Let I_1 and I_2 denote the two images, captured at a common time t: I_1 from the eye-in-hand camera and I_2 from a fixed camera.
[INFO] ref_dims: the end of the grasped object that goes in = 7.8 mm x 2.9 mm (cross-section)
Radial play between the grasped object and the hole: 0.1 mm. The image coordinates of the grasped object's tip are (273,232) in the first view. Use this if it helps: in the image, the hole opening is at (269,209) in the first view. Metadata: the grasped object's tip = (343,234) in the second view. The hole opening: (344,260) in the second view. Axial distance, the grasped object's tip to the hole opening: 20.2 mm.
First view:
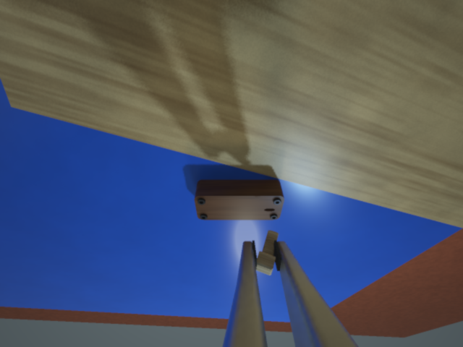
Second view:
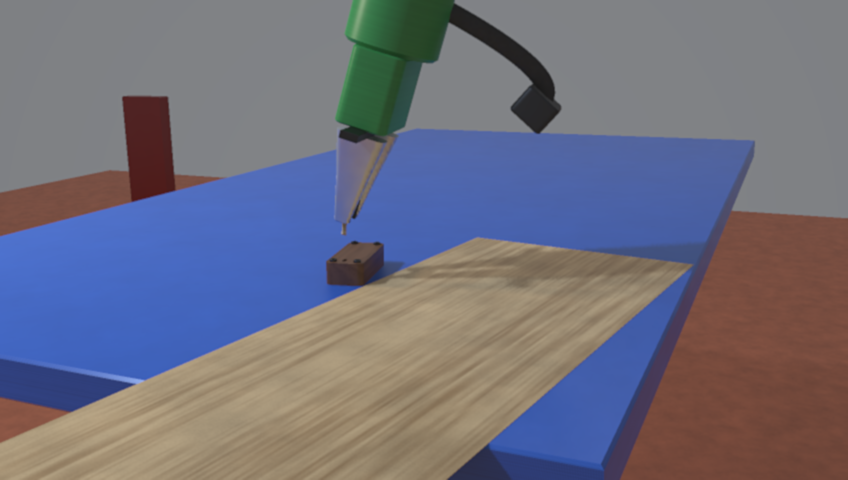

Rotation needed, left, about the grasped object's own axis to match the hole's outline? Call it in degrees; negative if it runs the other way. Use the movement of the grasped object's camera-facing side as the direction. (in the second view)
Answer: 0

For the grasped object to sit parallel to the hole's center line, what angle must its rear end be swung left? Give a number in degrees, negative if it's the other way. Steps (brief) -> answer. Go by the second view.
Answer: Leading end at (343,234)
10 mm back along its center line: (344,221)
If it were straight, that would be at (343,222)
The difference has a component of 1.0 px right
At about 1.31 px/mm, that's 1.0 / 1.31 = 0.8 mm
Its rear end leans asin(0.8 / 10) = 5° that way, so its leading end points left
=> 5

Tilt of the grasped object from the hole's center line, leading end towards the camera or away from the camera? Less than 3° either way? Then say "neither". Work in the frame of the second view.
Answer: towards

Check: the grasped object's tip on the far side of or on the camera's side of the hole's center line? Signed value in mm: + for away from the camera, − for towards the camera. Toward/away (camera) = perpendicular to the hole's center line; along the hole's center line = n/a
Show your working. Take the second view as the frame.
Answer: The second view: leading end at (343,234), hole at (344,260)
The first view: leading end at (273,232), hole at (269,209)
Let g be the gap along the axis, d the offset away from the second view's camera, and s the offset to the right in the second view
s ≈ 0.0 mm
In the second view it looks 19.5 mm out along the axis: 0.97 g + 0.25 d = 19.5
In the first view it looks 0.0 mm across the axis (right is positive): -1.0 d - 0.08 s = 0.0
Solving: g = 20.1 mm, d = 0.0 mm
=> 0.0
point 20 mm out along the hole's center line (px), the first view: (273,231)
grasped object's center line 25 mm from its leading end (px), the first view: (264,264)
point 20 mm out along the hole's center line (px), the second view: (343,234)
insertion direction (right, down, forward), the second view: [0.01, 0.97, 0.23]
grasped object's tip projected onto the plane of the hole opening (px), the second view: (344,260)
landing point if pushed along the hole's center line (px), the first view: (269,209)
